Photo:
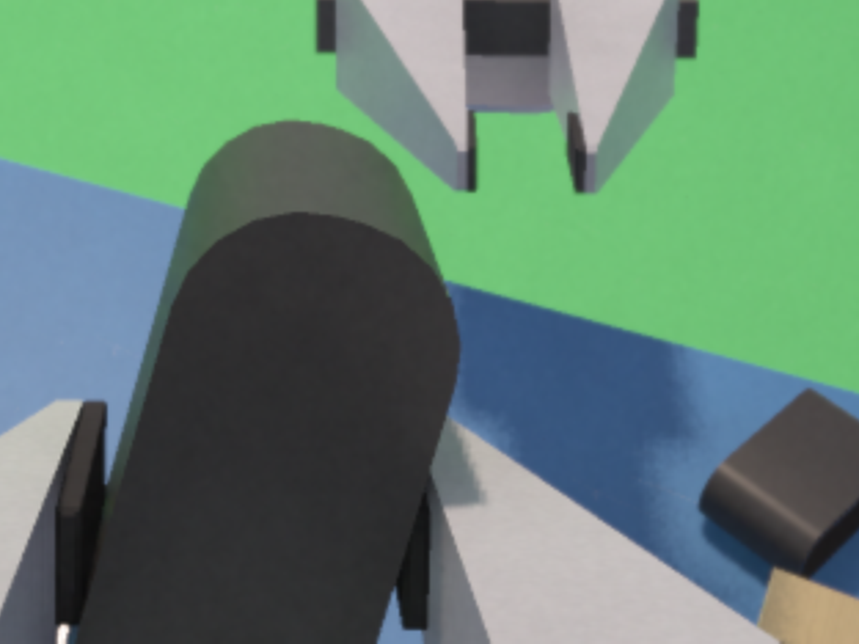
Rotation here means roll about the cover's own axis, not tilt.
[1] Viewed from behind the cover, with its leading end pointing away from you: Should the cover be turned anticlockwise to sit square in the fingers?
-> yes
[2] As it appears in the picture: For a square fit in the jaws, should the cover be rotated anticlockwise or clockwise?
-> anticlockwise
